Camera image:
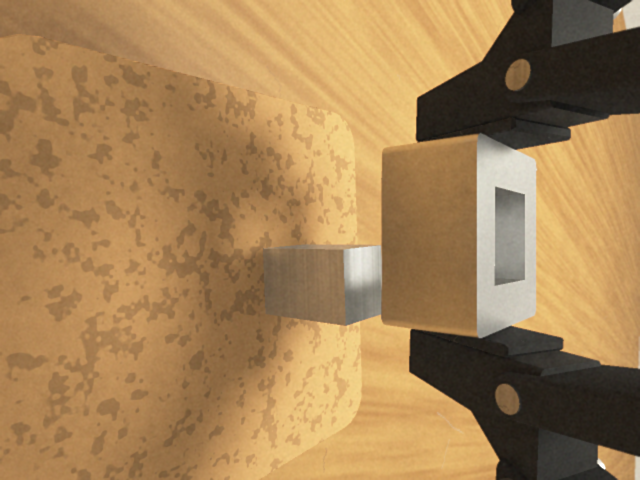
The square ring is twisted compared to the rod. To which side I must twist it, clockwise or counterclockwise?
Counterclockwise
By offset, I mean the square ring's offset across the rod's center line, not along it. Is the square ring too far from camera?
Yes
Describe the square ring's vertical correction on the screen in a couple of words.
Move it down
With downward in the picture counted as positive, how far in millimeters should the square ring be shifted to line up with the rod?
+10.7 mm
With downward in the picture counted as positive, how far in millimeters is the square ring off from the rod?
-10.7 mm
